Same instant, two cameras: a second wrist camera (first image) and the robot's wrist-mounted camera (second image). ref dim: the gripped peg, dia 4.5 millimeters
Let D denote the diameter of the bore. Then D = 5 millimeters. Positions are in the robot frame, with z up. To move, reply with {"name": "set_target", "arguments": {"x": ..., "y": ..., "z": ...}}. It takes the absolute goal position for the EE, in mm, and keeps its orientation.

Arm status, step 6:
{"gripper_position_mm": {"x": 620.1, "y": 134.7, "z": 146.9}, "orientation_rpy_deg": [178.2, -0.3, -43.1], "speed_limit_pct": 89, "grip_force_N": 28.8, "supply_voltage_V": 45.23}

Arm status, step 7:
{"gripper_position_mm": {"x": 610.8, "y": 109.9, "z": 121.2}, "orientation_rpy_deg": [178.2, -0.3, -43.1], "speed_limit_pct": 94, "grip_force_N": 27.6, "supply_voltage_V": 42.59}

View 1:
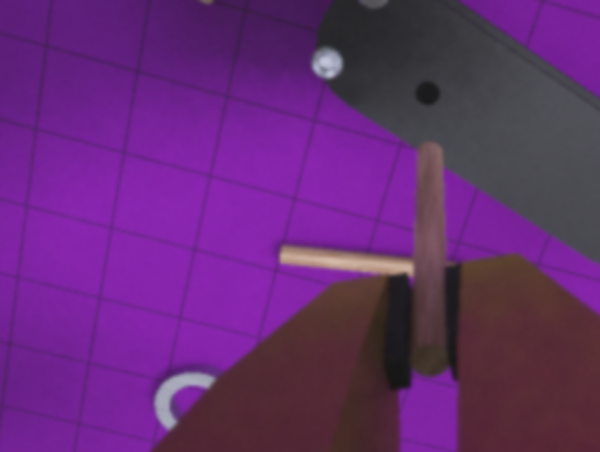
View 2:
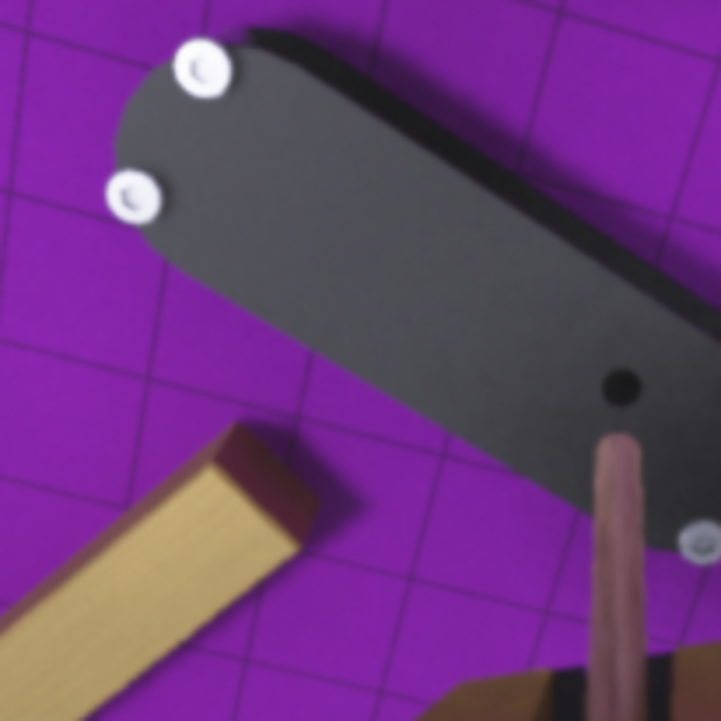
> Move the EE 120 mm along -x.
{"name": "set_target", "arguments": {"x": 490.8, "y": 109.9, "z": 121.2}}

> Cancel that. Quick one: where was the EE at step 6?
{"x": 620.1, "y": 134.7, "z": 146.9}
